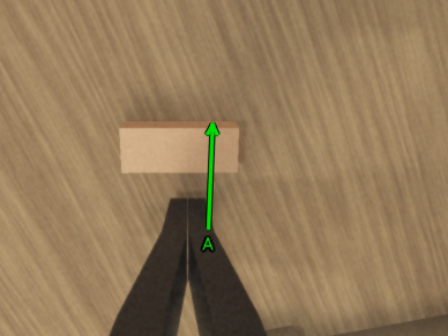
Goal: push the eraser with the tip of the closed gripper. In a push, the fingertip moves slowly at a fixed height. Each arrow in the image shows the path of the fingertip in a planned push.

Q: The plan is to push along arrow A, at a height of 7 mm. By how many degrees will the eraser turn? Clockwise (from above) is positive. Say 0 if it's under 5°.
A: -55
